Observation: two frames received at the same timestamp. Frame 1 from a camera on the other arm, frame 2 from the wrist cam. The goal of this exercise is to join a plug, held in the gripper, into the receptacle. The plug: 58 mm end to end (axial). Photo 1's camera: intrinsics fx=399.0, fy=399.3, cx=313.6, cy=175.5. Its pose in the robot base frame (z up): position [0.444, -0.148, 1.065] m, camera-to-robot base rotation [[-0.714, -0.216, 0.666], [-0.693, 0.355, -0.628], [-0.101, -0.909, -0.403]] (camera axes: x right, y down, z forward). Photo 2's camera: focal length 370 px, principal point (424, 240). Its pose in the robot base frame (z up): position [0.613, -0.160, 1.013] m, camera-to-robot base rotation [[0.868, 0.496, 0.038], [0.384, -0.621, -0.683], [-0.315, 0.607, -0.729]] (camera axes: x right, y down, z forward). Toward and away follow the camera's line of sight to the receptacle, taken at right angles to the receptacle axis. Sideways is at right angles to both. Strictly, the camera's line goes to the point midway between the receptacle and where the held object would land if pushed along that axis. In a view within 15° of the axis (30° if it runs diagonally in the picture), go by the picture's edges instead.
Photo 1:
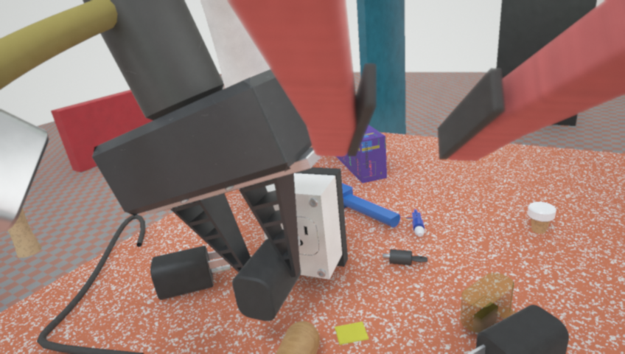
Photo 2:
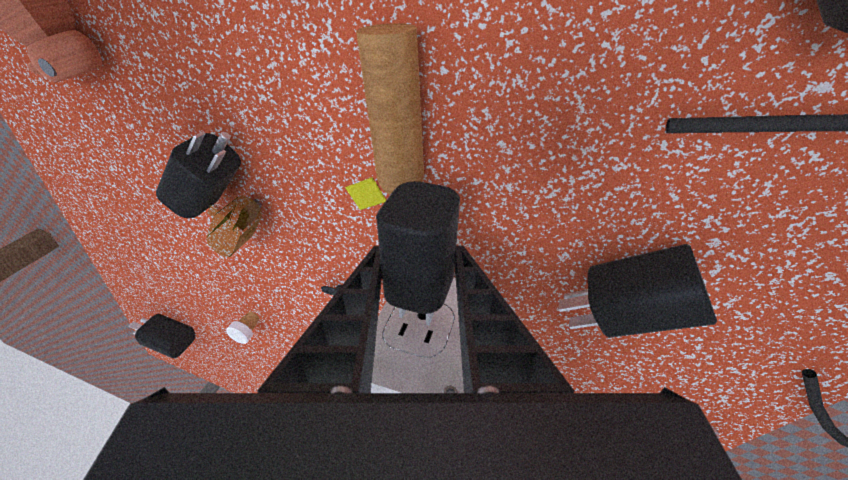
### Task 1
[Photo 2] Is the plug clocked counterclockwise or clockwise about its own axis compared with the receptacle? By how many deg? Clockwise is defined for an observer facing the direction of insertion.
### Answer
0.0°
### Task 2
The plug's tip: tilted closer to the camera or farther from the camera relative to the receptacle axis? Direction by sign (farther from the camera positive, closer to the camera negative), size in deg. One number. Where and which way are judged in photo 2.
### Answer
0.0
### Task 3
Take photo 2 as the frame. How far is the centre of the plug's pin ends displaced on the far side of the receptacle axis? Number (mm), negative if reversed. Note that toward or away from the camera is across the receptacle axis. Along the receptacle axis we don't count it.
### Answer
0
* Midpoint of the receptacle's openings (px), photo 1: (298, 235)
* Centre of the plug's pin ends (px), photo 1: (291, 245)
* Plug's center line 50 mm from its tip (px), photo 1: (259, 291)
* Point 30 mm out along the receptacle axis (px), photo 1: (281, 259)
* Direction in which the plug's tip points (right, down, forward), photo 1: [0.35, -0.41, 0.84]
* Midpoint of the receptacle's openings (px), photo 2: (419, 324)
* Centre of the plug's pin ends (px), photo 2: (420, 308)
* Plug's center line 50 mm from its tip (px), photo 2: (419, 221)
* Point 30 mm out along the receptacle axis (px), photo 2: (418, 281)
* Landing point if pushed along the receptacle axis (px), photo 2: (420, 324)
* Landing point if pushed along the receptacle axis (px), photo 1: (298, 235)
